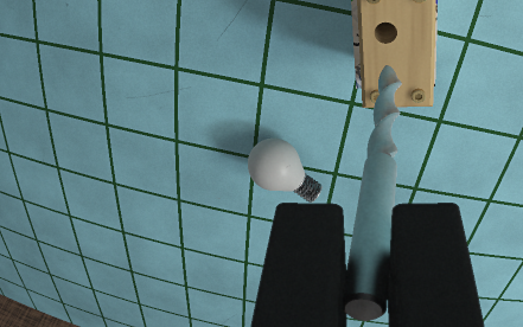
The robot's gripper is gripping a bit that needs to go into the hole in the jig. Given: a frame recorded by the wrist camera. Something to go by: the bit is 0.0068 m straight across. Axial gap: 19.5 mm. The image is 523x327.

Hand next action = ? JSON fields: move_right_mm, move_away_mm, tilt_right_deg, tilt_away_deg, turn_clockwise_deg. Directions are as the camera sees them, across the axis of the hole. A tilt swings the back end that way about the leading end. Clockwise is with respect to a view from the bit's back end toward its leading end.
{"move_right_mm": -0.9, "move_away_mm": -5.9, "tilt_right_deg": 4, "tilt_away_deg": 2, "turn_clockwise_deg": 0}
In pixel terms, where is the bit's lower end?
(391, 74)
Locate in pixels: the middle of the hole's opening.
(385, 33)
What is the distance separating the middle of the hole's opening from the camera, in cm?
15.0 cm
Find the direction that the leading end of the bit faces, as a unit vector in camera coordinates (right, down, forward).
[0.09, -0.49, 0.87]
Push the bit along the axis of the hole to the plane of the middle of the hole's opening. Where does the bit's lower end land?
(389, 49)
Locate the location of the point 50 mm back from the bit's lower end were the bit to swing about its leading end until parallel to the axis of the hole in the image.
(397, 183)
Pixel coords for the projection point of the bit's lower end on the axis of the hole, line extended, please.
(386, 56)
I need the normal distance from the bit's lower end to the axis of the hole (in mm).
5.9 mm
